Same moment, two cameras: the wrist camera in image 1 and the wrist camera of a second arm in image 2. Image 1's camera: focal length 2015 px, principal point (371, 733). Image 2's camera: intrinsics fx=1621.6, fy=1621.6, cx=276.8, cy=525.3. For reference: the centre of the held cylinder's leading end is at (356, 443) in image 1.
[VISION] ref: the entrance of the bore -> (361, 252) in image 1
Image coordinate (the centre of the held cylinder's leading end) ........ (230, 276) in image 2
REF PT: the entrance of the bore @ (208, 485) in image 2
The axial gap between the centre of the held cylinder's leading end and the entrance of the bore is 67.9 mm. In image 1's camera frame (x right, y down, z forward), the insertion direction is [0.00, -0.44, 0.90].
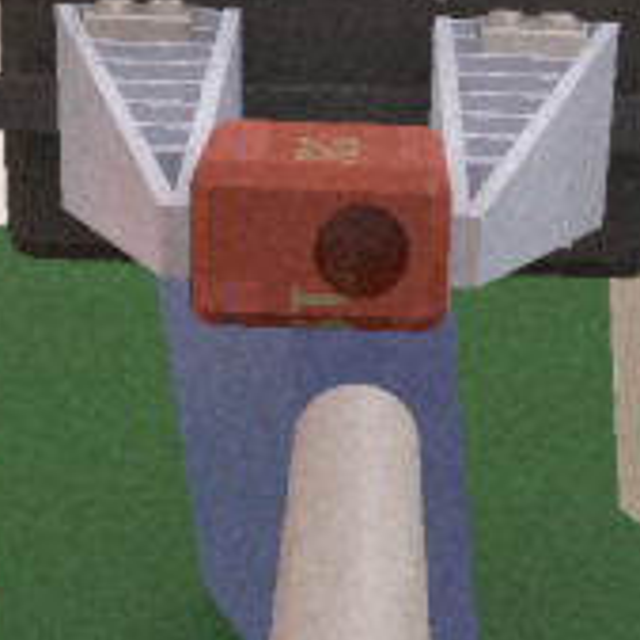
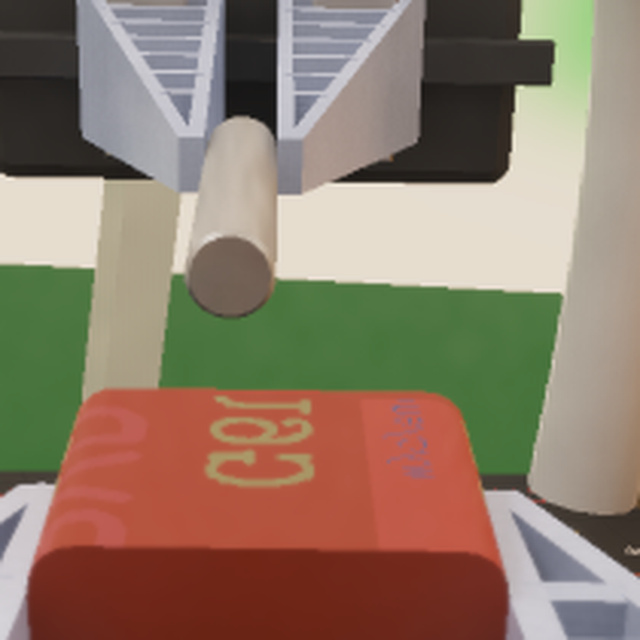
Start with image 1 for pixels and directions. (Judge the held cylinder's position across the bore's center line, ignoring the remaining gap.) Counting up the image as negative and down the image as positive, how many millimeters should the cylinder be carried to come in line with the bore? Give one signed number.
-1.9 mm
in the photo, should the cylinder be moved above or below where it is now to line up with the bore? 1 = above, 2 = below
1
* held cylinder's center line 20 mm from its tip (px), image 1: (353, 518)
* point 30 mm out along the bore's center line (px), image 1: (359, 315)
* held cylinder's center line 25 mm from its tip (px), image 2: (235, 223)
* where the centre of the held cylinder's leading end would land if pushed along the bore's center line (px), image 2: (208, 506)
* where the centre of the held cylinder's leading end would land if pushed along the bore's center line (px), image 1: (361, 268)
